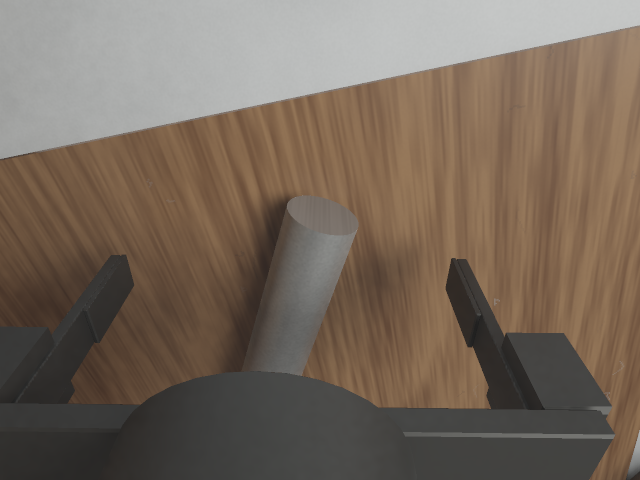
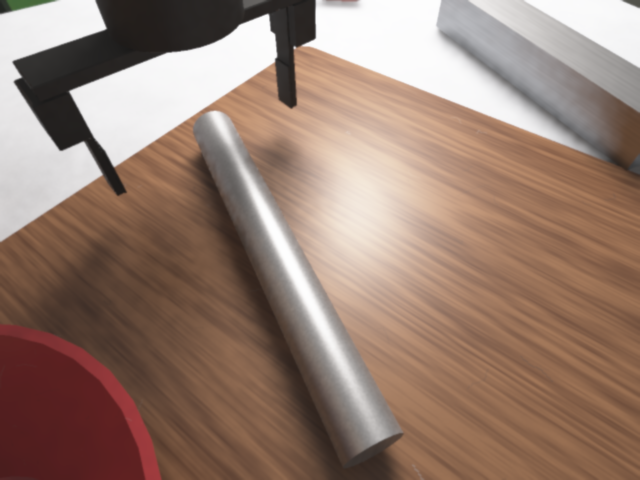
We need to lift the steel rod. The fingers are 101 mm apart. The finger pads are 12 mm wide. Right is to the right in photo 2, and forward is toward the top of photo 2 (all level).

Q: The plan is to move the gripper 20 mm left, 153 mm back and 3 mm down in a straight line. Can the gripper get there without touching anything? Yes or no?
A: No
